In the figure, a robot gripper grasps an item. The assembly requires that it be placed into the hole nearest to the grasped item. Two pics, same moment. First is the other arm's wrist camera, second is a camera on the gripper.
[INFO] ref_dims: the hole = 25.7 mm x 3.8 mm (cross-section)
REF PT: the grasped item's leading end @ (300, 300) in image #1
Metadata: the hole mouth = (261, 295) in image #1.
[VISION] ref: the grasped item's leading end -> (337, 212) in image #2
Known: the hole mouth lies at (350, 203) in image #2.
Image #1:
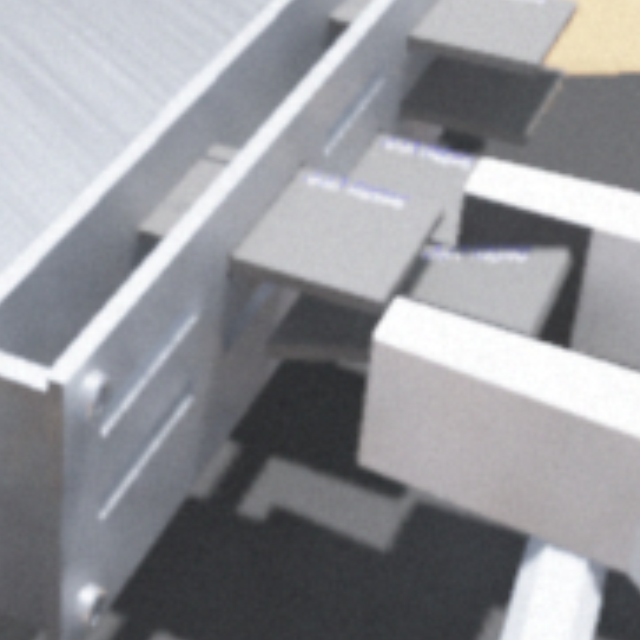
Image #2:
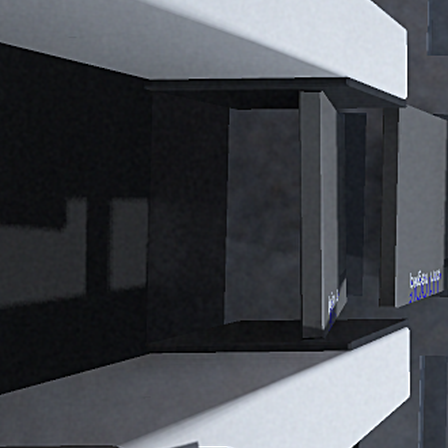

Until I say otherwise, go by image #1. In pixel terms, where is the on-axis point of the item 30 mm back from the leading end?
(530, 304)
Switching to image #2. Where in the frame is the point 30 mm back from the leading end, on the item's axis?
(313, 214)
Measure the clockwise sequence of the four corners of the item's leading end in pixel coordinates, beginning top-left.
(328, 123), (345, 123), (346, 301), (329, 302)
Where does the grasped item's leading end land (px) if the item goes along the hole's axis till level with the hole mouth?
(351, 212)
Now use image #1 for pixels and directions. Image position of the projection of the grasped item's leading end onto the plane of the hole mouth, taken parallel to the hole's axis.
(265, 289)
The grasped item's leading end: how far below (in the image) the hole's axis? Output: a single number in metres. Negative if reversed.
-0.001
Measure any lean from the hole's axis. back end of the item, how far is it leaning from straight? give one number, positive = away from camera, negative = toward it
-11.3°
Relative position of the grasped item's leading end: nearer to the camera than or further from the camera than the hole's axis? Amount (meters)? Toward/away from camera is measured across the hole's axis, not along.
further, 0.001 m
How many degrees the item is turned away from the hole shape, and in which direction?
1.7° counterclockwise
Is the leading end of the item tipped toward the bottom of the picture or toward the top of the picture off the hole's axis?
down
